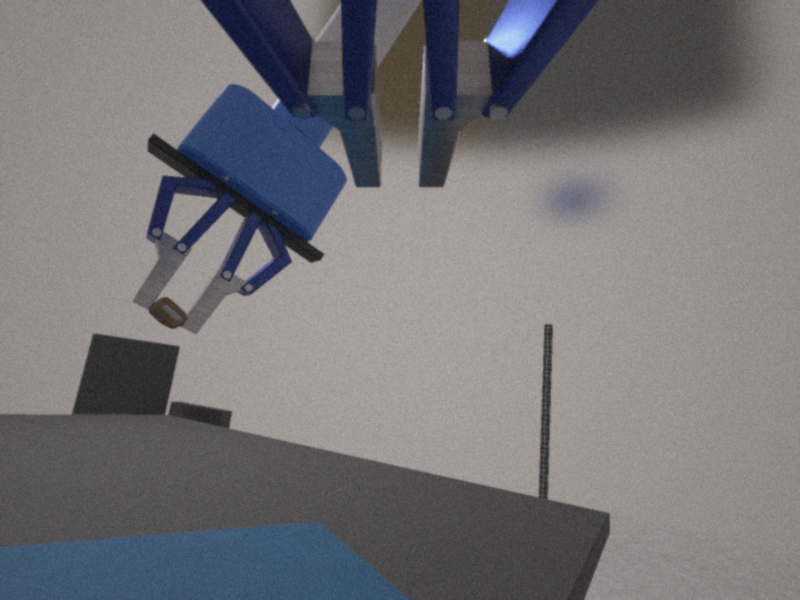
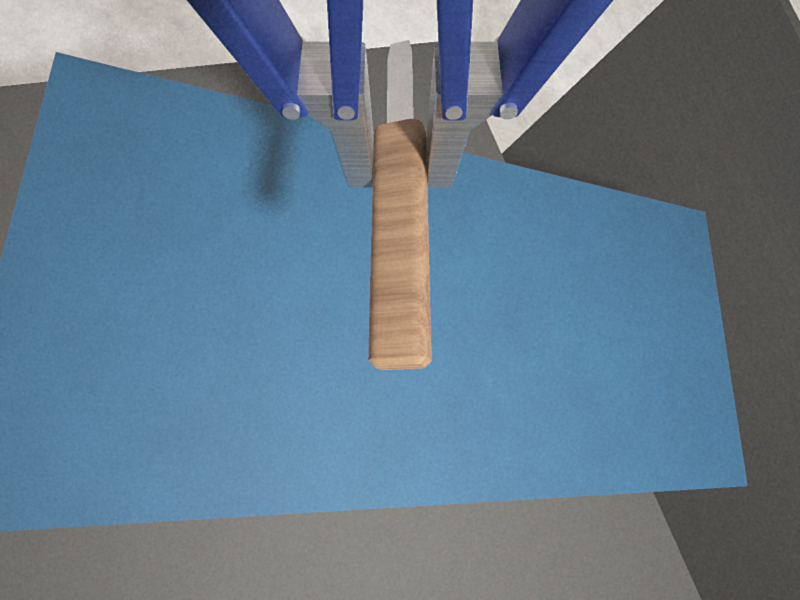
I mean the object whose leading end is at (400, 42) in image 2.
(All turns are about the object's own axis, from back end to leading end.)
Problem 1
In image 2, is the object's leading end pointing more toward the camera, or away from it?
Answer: Away
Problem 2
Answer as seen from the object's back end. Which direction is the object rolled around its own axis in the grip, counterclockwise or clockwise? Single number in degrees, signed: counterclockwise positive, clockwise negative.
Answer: 15
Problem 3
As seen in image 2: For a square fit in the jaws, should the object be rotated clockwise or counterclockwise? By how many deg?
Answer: 15° clockwise
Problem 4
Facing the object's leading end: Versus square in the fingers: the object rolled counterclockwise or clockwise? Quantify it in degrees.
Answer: 15° clockwise
